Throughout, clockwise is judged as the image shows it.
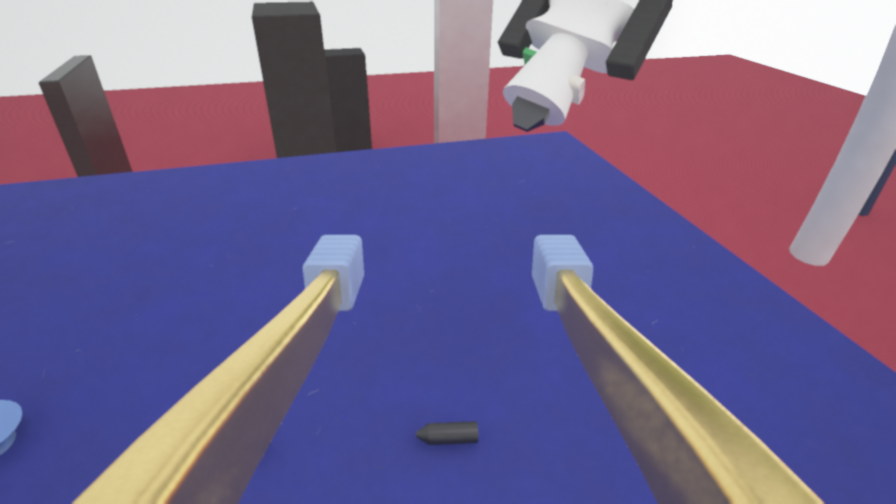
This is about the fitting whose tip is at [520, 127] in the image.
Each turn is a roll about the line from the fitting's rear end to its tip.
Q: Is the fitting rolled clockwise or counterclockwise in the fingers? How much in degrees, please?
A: 12° clockwise
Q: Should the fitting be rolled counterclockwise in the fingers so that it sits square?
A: yes
